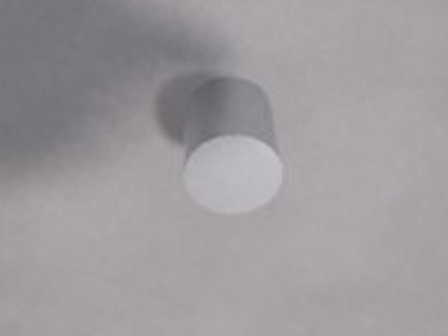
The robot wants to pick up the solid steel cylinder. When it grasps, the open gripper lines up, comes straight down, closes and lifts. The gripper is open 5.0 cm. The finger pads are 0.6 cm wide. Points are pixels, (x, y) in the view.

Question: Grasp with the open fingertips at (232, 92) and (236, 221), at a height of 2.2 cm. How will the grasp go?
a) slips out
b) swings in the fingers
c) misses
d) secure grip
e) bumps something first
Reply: d
